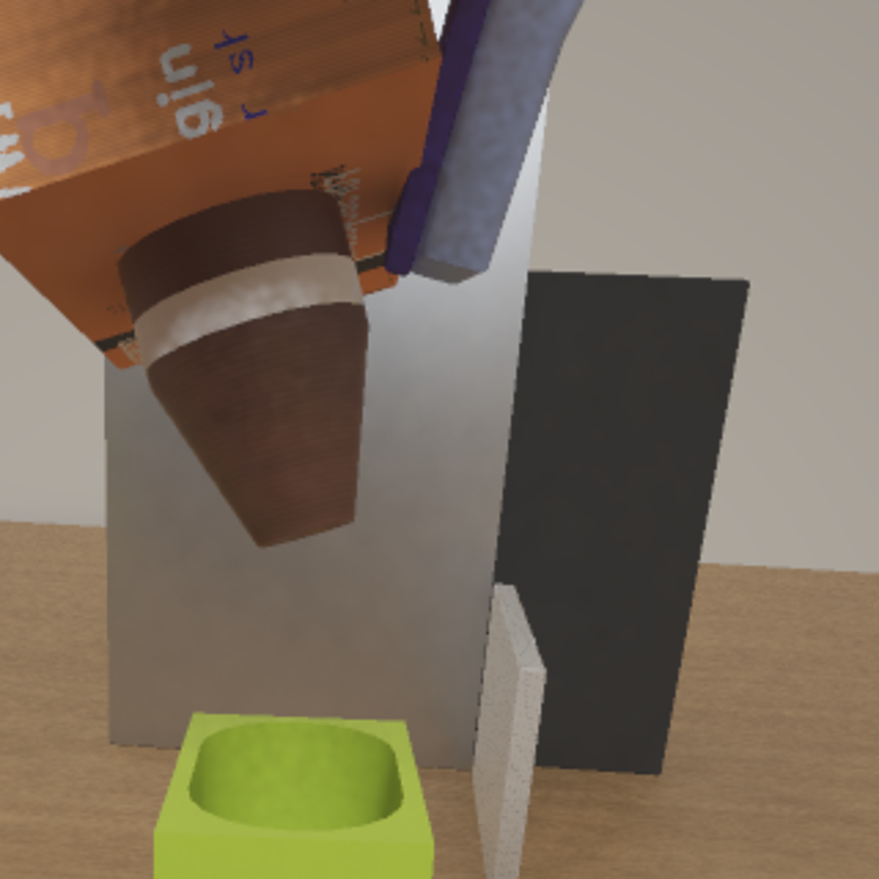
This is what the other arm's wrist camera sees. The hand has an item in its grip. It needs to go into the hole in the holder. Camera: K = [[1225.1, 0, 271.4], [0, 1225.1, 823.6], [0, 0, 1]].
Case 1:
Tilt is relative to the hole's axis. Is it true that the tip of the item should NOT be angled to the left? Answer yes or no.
no
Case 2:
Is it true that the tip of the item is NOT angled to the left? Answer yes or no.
yes
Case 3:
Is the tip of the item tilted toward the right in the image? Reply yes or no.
yes
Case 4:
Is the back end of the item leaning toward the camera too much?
No
